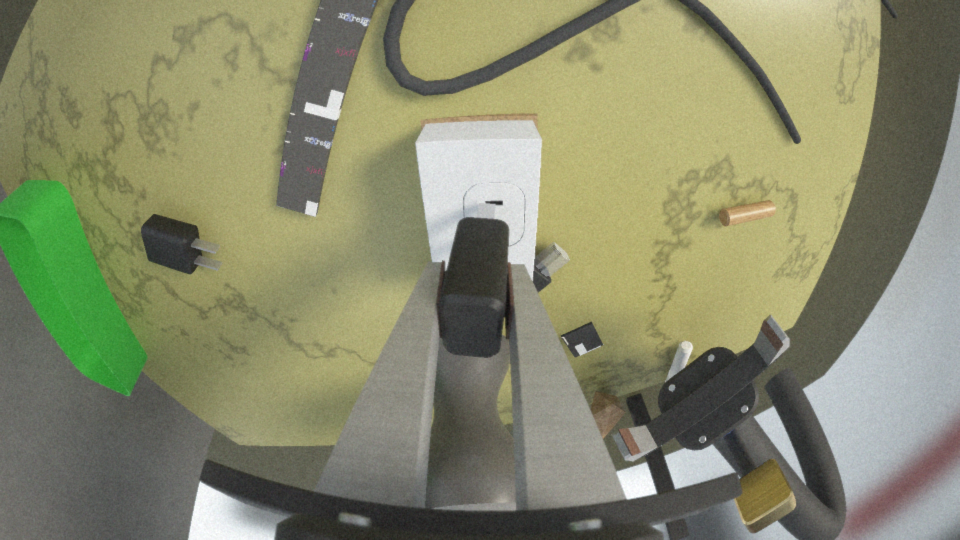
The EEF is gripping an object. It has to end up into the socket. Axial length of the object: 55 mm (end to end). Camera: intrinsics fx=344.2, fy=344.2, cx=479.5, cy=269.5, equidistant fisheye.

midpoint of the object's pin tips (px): (486, 218)
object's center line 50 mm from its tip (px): (472, 318)
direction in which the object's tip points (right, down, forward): [0.10, -0.69, 0.72]
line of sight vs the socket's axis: 31.3 deg
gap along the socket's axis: 0.8 mm
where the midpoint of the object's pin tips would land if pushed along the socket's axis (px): (486, 216)
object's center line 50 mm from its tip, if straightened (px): (487, 311)

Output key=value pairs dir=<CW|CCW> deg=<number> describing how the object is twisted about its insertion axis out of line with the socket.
dir=CW deg=3.6

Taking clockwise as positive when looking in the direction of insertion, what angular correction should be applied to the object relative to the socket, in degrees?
-3.6°

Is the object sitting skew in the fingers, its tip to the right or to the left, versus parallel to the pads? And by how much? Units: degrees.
right, 4.9 deg

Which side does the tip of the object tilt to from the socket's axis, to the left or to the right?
right

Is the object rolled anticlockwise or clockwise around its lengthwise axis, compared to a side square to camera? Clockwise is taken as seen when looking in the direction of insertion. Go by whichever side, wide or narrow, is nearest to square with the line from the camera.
anticlockwise

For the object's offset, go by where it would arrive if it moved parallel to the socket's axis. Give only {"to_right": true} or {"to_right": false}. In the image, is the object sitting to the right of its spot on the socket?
{"to_right": false}

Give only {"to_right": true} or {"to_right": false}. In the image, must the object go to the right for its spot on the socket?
{"to_right": true}

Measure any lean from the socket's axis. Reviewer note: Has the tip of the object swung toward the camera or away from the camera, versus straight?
The tip has swung 3.5° toward the camera.
